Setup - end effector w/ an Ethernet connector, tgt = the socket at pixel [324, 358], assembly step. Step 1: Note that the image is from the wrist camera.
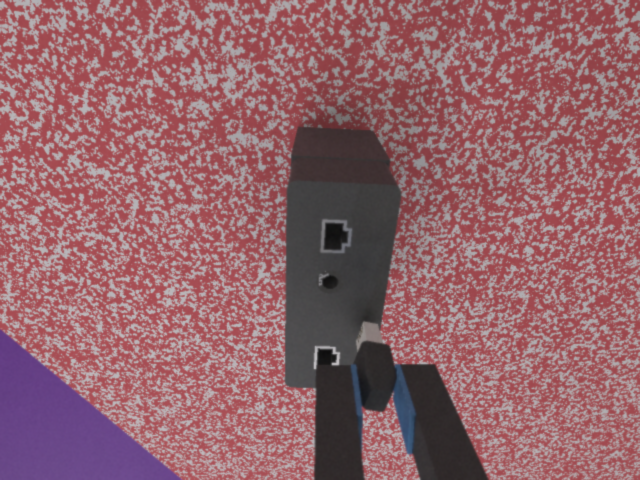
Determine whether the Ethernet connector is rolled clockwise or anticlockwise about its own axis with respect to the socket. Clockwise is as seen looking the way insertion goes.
Clockwise
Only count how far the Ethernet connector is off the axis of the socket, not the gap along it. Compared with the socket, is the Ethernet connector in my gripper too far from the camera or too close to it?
It's too close to the camera.
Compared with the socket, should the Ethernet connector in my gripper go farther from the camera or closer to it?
It should go farther from the camera.
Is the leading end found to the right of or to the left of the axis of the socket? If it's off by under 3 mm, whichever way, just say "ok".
Right
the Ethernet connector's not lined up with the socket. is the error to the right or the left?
to the right
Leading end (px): (366, 332)
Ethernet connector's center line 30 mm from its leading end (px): (375, 386)
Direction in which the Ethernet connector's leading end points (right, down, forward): [0.00, -0.46, 0.89]
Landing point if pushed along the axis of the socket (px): (365, 326)
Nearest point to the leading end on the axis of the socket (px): (324, 364)
